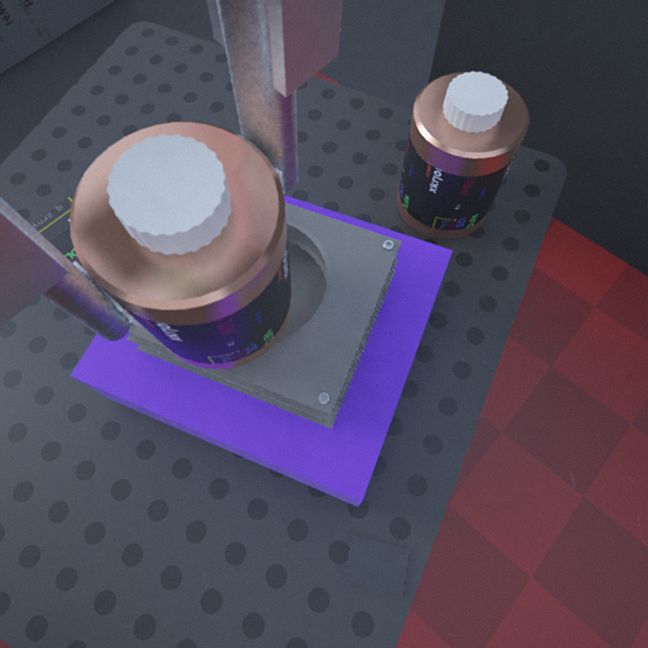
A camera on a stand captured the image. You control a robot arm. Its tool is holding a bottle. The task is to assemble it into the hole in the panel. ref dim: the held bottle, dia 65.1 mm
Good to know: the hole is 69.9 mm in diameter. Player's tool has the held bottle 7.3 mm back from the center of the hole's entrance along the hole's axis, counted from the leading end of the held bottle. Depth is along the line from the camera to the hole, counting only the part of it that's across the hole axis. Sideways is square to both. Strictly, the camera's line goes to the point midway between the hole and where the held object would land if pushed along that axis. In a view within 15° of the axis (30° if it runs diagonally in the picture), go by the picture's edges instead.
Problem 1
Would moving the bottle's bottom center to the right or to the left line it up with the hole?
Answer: Right
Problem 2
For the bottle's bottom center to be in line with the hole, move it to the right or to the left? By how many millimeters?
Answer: Right, 19.2 mm
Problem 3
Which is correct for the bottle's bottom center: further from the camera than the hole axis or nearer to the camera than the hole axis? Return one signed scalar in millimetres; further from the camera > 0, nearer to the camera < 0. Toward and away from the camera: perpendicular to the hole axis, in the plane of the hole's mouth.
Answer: -10.0
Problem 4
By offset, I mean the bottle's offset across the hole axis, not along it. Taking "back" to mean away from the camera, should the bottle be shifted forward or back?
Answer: back
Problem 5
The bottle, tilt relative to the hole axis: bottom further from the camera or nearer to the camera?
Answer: Further
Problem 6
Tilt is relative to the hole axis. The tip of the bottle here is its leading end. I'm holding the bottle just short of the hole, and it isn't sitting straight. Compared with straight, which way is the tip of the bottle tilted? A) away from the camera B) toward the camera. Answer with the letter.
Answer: A
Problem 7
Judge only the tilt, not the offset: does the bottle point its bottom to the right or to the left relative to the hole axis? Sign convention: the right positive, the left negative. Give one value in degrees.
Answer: -1
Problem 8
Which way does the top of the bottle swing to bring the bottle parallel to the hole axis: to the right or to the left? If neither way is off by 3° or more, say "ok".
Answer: ok
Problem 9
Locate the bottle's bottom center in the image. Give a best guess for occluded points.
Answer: (222, 301)
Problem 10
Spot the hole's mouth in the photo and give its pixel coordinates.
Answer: (256, 277)
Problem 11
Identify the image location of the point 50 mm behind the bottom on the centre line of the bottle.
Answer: (200, 254)
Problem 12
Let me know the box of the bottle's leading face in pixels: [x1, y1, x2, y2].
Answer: [156, 242, 287, 365]
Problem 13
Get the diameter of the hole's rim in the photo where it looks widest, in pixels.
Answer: 142 px
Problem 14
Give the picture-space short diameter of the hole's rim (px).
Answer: 123 px
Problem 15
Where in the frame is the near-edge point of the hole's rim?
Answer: (281, 337)
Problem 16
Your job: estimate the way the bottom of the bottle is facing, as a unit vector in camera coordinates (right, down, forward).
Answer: [-0.04, 0.30, 0.95]
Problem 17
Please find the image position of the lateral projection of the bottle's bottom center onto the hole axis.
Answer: (253, 270)
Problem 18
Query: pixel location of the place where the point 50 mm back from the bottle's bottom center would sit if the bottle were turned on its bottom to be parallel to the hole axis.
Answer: (193, 243)
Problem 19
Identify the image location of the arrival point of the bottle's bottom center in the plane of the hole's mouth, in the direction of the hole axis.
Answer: (225, 308)
